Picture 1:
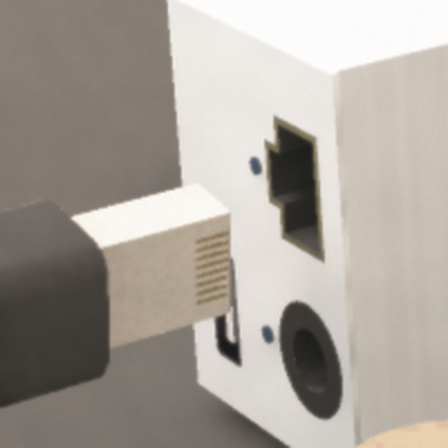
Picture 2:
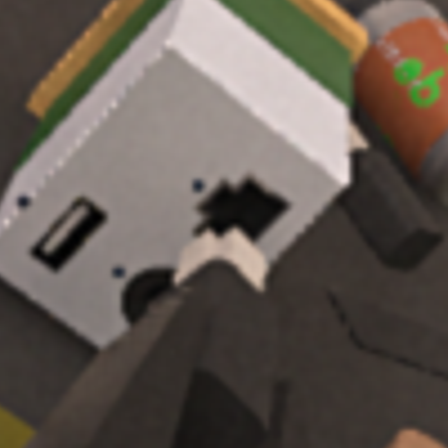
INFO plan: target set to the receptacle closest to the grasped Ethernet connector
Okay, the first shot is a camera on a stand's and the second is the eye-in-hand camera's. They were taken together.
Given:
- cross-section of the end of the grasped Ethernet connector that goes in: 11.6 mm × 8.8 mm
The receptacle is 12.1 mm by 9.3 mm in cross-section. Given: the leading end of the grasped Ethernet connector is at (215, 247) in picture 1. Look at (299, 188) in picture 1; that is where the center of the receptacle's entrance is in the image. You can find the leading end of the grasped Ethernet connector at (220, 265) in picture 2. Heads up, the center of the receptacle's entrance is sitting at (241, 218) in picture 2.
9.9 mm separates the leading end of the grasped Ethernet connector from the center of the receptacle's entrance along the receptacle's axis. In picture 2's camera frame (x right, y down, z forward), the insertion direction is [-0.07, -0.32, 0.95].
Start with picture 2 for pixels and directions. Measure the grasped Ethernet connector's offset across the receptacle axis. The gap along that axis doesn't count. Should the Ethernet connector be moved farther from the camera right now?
No
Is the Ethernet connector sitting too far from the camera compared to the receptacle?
Yes
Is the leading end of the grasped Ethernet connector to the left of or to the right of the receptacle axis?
Left
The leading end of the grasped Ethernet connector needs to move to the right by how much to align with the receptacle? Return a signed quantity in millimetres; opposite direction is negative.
2.0
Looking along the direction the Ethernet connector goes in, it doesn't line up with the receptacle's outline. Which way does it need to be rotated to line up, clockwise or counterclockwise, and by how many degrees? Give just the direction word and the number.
counterclockwise 8.8
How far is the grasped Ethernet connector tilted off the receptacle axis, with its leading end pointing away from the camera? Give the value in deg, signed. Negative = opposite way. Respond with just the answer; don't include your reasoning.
0.0
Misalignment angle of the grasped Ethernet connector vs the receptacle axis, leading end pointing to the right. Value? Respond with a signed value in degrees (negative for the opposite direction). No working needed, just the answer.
0.0
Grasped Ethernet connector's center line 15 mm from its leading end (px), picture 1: (78, 286)
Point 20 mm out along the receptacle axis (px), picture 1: (120, 237)
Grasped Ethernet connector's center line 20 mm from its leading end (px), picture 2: (209, 332)
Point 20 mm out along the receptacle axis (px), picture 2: (232, 279)
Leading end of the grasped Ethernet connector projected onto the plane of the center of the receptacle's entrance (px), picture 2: (225, 235)
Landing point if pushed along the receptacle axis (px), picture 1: (301, 223)
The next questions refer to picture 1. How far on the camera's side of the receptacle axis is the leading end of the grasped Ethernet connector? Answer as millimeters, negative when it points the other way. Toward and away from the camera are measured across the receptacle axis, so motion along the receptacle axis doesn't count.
-1.6
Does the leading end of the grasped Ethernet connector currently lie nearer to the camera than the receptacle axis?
No
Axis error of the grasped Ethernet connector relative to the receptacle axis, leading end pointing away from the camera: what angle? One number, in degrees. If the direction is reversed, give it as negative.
0.0
